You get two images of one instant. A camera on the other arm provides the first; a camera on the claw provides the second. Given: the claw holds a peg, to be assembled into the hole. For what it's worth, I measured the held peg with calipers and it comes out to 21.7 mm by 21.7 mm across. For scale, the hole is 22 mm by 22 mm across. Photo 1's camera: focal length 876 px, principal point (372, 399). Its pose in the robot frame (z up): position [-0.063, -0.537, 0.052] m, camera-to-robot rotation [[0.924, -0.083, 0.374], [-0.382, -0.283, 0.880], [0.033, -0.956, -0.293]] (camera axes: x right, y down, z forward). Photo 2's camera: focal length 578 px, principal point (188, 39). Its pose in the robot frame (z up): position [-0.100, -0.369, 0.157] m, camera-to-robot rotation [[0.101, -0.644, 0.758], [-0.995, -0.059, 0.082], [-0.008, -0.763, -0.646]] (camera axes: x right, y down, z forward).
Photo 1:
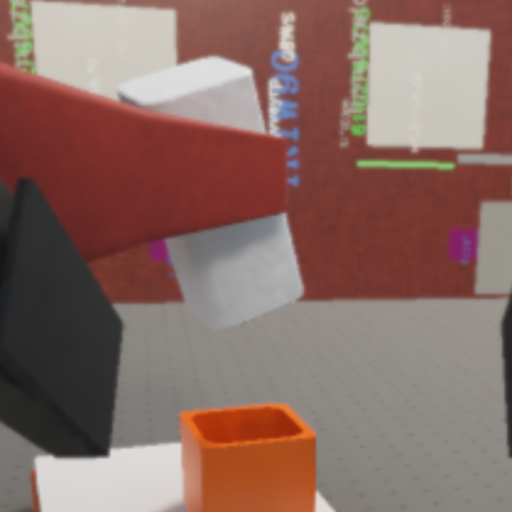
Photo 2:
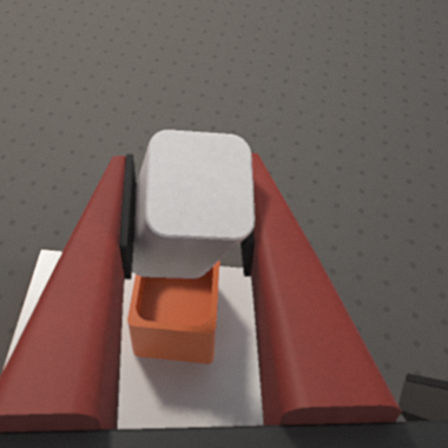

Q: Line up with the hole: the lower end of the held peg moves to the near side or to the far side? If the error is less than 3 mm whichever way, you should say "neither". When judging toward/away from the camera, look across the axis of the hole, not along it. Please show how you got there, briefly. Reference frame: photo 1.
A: Photo 1: tip at (243, 297), hole at (246, 424)
Photo 2: tip at (168, 234), hole at (175, 286)
Let g be the gap along the axis, d the offset away from photo 1's camera, and s the offset to the right in photo 1
s ≈ -0.3 mm
In photo 1 it looks 27.3 mm out along the axis: 0.95 g + 0.32 d = 27.3
In photo 2 it looks -1.2 mm across the axis (right is positive): -0.91 d + 0.4 s = -1.2
Solving: g = 28.3 mm, d = 1.2 mm
Final answer: neither
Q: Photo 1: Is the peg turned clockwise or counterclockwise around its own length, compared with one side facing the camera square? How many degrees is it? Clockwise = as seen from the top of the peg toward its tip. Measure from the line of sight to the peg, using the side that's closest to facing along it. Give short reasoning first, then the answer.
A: Across its tip, its midline runs from (199, 315) to (286, 280)
Square to the camera, that would run from (196, 310) to (290, 285)
So it's rolled about 16° counterclockwise
Final answer: Counterclockwise, 16 degrees
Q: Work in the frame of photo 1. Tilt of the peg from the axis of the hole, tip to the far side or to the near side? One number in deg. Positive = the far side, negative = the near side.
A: 16
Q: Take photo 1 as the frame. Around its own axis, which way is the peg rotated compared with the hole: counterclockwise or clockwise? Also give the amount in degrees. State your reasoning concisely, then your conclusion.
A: Across its tip, its midline runs from (199, 315) to (286, 280)
Matched to the hole, that would run from (197, 313) to (288, 282)
So it's rolled about 7° counterclockwise
Final answer: Counterclockwise, 7 degrees
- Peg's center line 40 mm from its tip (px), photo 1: (191, 113)
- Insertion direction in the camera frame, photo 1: [-0.03, 0.96, 0.29]
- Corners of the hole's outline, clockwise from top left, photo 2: (145, 249), (214, 255), (209, 327), (133, 319)
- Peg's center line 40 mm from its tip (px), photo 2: (195, 191)
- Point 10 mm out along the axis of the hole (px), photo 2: (174, 269)
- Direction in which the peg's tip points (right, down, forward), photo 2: [-0.17, 0.51, 0.84]
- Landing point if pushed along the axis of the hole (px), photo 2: (171, 285)
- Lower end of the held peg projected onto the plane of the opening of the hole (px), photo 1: (245, 422)
